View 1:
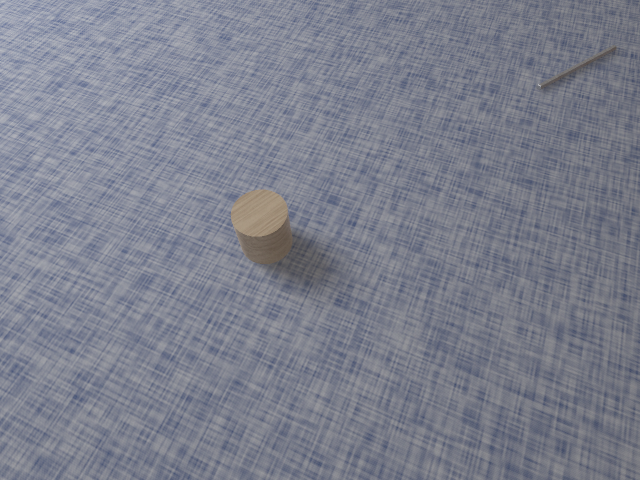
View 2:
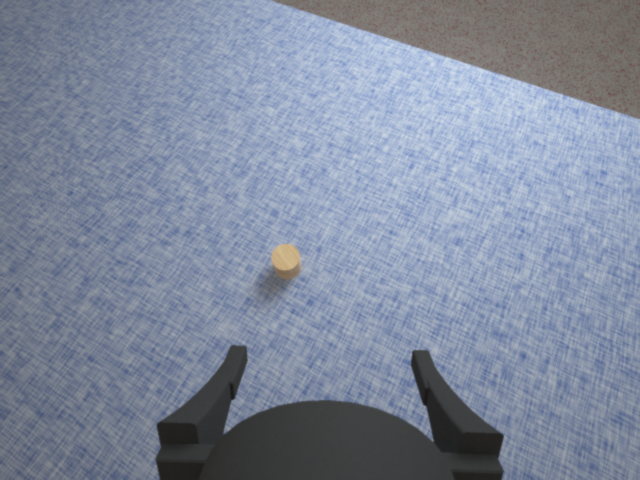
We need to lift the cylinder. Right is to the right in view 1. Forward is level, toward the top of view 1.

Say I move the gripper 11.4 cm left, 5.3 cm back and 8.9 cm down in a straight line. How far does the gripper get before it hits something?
All the way
